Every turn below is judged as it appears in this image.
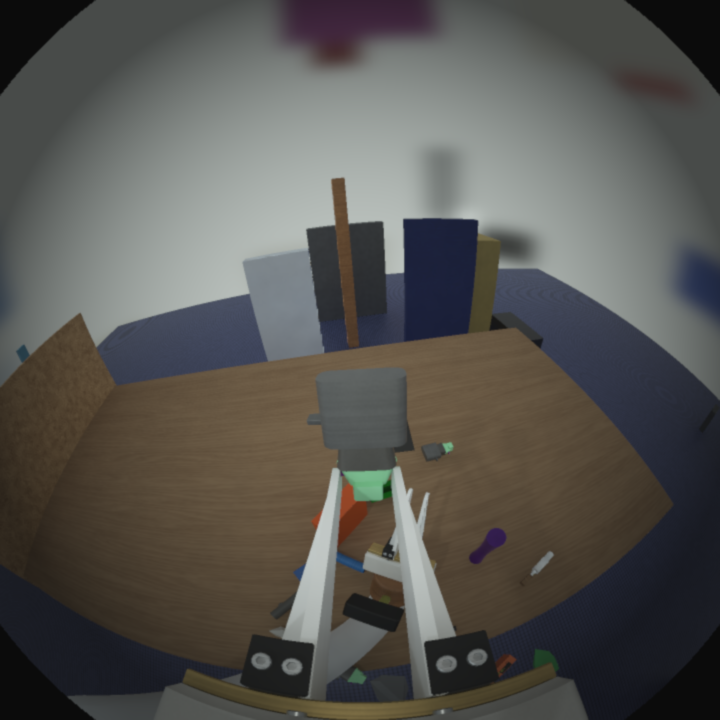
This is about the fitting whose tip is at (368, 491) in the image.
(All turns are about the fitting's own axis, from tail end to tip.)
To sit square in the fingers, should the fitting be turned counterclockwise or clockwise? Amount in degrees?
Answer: counterclockwise, 1.3°
